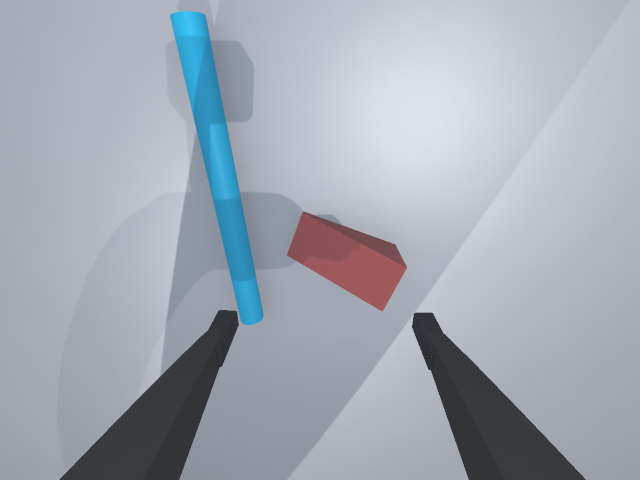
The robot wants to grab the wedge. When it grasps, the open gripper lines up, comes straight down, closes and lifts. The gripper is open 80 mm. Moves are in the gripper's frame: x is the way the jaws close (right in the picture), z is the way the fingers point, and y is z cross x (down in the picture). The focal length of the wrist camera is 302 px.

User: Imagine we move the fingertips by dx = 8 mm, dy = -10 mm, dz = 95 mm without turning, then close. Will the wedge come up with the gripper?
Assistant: No.

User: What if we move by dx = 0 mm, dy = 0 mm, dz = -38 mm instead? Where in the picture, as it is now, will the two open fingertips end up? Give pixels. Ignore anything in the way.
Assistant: (209, 387) and (441, 391)

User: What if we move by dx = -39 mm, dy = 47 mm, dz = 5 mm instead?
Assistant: (178, 382) and (326, 384)

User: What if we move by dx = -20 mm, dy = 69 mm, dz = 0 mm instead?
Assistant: (216, 419) and (361, 421)

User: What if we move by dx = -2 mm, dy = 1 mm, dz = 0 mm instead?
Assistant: (233, 319) and (407, 321)
